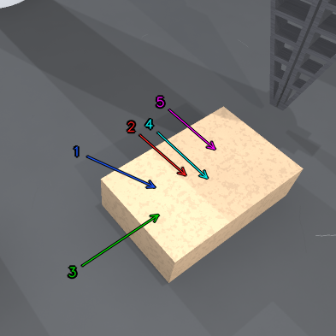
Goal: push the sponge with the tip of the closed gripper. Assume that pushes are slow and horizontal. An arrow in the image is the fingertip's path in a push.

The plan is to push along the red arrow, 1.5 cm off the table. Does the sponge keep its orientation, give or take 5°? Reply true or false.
true
